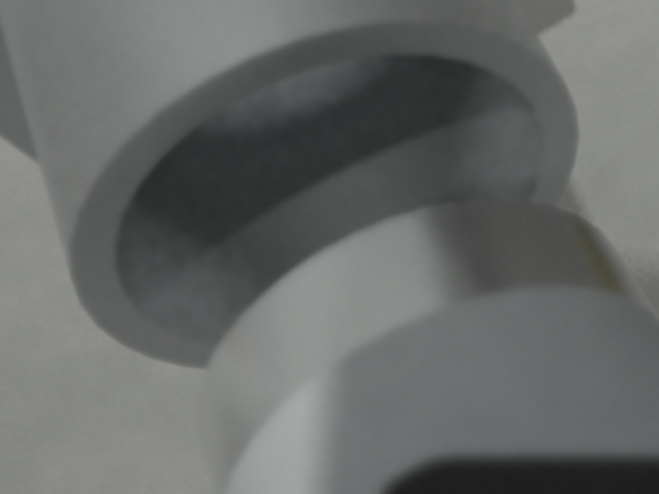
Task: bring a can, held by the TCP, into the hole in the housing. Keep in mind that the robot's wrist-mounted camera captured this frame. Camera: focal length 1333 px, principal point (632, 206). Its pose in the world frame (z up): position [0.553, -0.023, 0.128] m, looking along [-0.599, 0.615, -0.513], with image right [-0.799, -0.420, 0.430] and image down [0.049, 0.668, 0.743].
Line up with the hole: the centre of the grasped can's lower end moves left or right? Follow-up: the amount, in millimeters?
left, 1.3 mm
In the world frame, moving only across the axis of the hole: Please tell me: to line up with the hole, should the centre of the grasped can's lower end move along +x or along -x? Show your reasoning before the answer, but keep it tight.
Move right ≈ -1.3 mm, along [-0.85, -0.52, 0.00]
Move farther from the camera ≈ -1.6 mm, along [-0.52, 0.85, 0.00]
x: -1.3 × -0.85 + -1.6 × -0.52 = 1.9 mm
So: +x
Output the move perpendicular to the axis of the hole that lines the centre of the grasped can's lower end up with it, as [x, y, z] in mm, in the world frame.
[1.9, -0.7, 0.0]
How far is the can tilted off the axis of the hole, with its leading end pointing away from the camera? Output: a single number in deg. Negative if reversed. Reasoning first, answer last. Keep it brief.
Leading end at (417, 350)
10 mm back along its center line: (456, 438)
If it were straight, that would be at (458, 444)
The difference has a component of 5.5 px closer to the camera
At about 5.12 px/mm, that's 5.5 / 5.12 = 1.1 mm
Its tail end leans asin(1.1 / 10) = 6° that way, so its leading end points farther from the camera
So: 6
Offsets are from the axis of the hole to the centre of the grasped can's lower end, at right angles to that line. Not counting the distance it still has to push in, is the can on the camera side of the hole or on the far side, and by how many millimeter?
On the far side, 1.6 mm.
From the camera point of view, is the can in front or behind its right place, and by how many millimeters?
Behind, 1.6 mm
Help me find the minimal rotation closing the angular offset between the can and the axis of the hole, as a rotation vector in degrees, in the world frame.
[-6, -3, 0]
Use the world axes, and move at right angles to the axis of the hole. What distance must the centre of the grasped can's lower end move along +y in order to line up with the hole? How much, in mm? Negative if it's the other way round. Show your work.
Move right ≈ -1.3 mm, along [-0.85, -0.52, 0.00]
Move farther from the camera ≈ -1.6 mm, along [-0.52, 0.85, 0.00]
y: -1.3 × -0.52 + -1.6 × 0.85 = -0.7 mm
So: -0.7
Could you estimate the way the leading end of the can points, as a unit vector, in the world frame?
[-0.05, 0.10, -0.99]
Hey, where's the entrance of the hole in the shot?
(343, 214)
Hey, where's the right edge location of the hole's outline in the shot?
(542, 132)
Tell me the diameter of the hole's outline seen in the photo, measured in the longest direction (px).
449 px
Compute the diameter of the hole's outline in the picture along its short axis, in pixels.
261 px
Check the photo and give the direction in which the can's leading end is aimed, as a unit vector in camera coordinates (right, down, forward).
[-0.43, -0.67, 0.60]
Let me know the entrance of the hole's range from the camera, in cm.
12.7 cm
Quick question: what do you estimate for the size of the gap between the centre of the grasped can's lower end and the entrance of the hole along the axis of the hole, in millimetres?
15.5 mm
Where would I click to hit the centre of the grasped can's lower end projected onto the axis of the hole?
(400, 347)
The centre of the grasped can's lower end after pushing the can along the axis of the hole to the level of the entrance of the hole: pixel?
(360, 219)
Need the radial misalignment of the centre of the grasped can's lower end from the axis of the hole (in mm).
2.0 mm
